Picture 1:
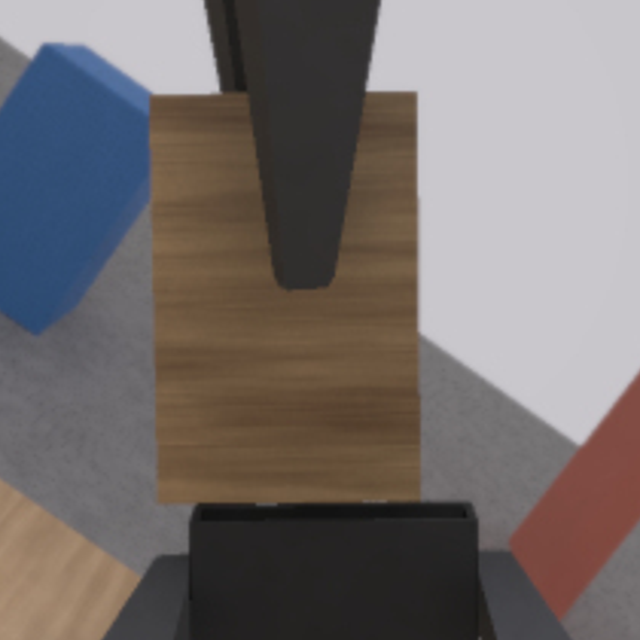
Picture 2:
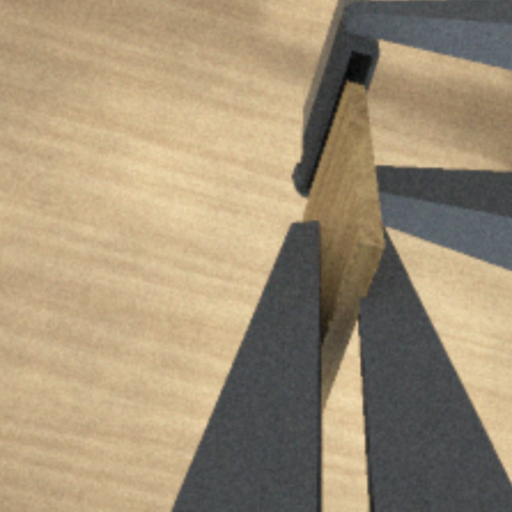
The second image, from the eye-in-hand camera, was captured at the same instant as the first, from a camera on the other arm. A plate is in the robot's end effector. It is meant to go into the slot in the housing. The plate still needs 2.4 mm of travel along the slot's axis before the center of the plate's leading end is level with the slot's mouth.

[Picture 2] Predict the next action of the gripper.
Move the plate 1.7 mm to the right and 6.3 mm nearer to the camera. Then push it straight in.
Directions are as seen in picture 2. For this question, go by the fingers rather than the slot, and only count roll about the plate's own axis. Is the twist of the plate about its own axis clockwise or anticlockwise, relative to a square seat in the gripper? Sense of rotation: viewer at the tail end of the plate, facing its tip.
clockwise
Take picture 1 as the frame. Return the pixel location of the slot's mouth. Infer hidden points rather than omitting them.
[333, 512]
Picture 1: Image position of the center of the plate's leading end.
[289, 498]
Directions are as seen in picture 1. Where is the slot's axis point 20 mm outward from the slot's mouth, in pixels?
[331, 381]
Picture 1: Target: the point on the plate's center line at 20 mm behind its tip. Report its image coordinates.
[287, 366]
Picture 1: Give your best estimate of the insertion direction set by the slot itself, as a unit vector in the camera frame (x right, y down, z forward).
[0.01, 1.00, 0.05]
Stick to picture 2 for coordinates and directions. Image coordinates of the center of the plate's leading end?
[333, 152]
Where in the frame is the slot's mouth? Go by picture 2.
[339, 124]
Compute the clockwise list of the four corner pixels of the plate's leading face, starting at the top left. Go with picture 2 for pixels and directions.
[347, 81], [365, 85], [319, 219], [302, 214]
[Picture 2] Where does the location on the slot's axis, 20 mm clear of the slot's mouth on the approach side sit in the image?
[341, 168]
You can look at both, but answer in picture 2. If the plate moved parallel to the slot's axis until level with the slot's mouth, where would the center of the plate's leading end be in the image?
[332, 146]
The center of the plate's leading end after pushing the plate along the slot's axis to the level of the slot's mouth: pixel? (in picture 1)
[289, 514]
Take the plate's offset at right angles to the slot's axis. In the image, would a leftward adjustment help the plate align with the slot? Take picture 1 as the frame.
No
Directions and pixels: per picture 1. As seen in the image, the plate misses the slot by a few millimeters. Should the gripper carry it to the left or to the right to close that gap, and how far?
To the right, 6.5 mm
